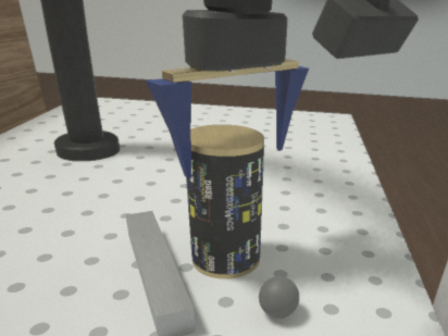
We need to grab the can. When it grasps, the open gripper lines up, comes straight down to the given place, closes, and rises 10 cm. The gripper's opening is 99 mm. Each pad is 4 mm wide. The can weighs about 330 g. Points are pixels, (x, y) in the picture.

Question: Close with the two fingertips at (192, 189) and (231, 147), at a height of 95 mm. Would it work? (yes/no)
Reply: yes
